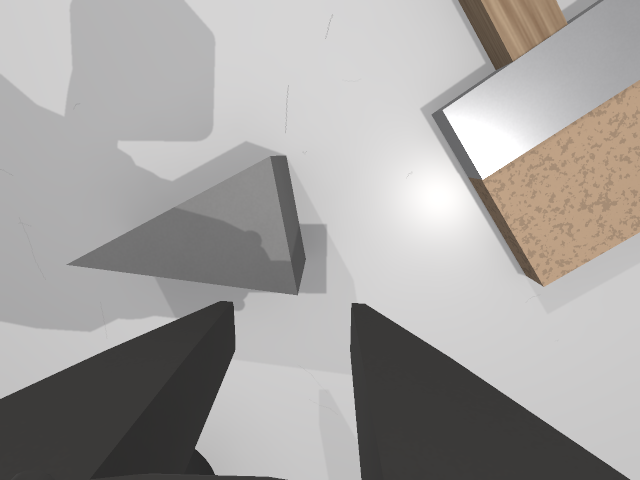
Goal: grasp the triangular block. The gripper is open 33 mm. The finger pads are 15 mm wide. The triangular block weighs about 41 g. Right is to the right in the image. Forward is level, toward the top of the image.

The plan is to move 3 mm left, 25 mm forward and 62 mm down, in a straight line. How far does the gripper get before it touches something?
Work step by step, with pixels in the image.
Path of the gripper's tip: [292, 325] to [299, 207]
Height above the table: 39 mm to -22 mm
After 7 mm, a finger hits the triangular block at [234, 286].
Answer: About 7 mm

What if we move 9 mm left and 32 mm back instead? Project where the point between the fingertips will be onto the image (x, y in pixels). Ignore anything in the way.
[265, 420]

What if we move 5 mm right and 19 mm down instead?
[314, 300]

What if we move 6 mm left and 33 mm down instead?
[285, 286]

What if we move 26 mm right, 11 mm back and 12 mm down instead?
[376, 341]

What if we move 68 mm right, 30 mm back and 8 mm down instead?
[507, 400]
